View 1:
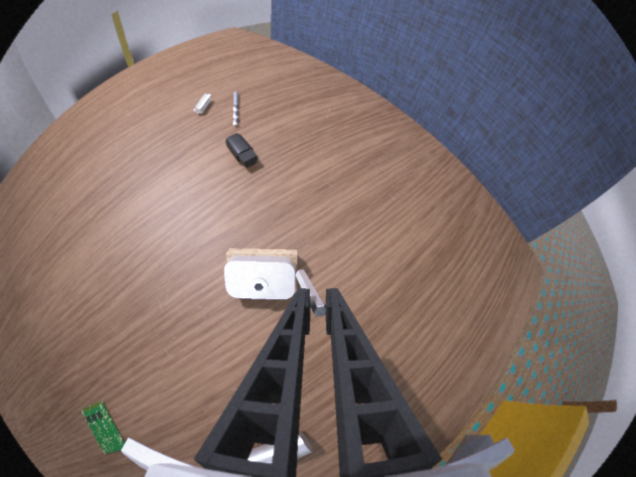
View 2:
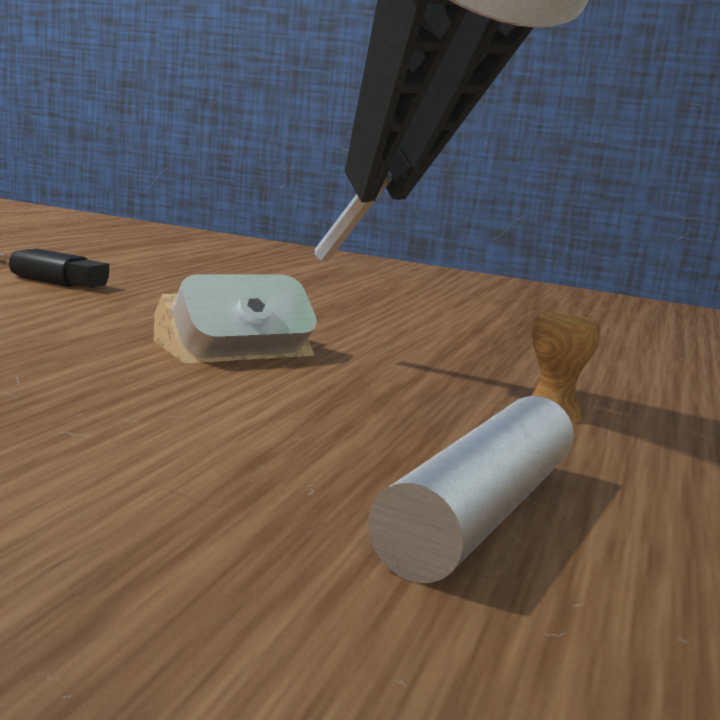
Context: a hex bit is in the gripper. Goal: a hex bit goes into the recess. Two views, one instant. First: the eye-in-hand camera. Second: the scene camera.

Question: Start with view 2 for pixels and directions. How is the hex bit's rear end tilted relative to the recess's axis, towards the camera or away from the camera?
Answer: Away
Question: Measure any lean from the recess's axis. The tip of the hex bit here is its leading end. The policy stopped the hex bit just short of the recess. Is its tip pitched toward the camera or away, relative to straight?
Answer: Its tip is pitched toward the camera.
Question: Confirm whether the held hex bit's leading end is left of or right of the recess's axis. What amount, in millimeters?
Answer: 14.1 mm right
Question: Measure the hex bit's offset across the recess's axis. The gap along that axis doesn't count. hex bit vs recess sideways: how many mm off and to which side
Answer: 14.1 mm, right
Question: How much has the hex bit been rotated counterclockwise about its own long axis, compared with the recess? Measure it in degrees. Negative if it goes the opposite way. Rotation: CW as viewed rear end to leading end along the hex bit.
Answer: 3
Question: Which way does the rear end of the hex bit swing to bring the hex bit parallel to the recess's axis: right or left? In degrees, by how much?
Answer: 7 deg left
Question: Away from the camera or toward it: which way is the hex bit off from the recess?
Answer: away
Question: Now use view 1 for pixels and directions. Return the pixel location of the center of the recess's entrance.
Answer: (258, 287)
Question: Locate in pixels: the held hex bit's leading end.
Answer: (300, 274)
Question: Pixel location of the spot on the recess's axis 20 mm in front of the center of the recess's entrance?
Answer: (255, 299)
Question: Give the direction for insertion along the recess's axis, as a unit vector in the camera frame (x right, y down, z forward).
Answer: [-0.11, -0.25, 0.96]
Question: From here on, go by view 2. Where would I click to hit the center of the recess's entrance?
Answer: (256, 305)
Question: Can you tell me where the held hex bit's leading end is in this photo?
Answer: (320, 255)
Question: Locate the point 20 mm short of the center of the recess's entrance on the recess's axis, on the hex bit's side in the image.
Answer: (272, 273)
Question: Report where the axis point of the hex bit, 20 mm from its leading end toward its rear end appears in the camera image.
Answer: (345, 224)
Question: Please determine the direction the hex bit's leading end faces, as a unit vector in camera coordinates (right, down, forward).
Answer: [-0.54, 0.59, 0.60]
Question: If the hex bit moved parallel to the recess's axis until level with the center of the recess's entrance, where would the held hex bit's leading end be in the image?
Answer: (311, 273)
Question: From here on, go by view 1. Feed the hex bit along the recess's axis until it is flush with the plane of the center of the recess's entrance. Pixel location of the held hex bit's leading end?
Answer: (300, 267)
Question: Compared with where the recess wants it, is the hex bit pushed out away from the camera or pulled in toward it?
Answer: Pulled in
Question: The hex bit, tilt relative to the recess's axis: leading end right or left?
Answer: Left
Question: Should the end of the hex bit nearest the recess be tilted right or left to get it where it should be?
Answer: right
